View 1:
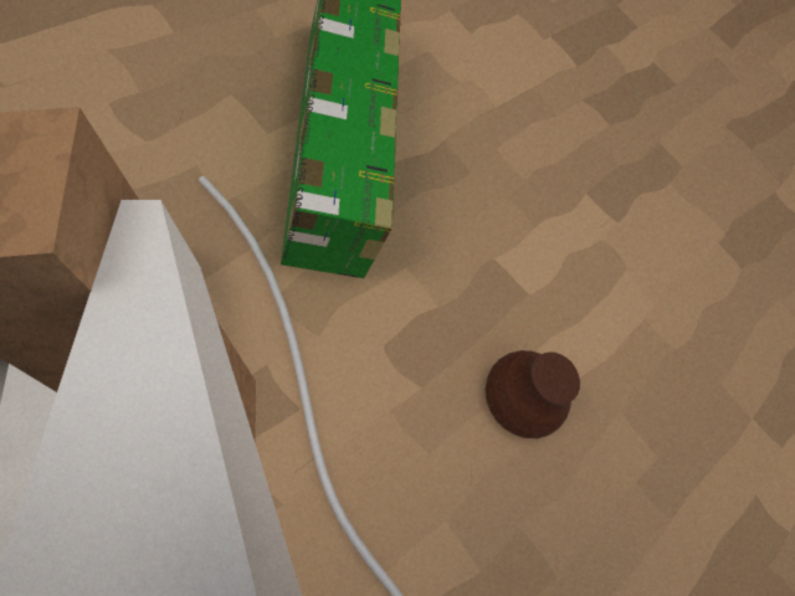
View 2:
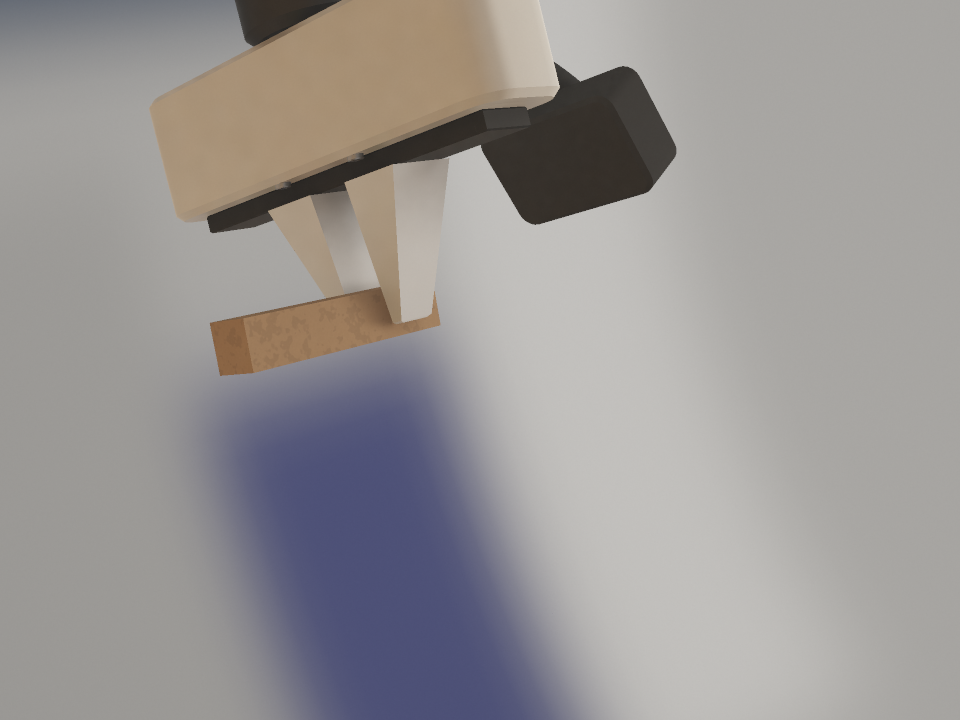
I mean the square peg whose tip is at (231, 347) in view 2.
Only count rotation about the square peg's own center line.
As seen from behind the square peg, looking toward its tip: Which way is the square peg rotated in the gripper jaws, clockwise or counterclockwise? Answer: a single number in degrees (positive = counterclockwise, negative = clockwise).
+5.3
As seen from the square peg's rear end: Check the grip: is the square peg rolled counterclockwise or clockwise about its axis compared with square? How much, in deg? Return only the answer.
Counterclockwise, 5.3°
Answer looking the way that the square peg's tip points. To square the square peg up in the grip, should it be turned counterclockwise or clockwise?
Clockwise
